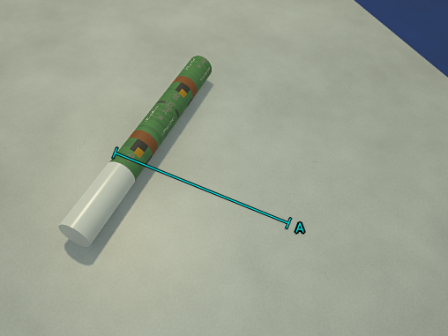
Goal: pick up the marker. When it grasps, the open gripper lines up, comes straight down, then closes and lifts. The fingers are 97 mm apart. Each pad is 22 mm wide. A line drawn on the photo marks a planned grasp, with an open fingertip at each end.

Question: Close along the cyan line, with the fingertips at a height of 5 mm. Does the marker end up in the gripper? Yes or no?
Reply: Yes
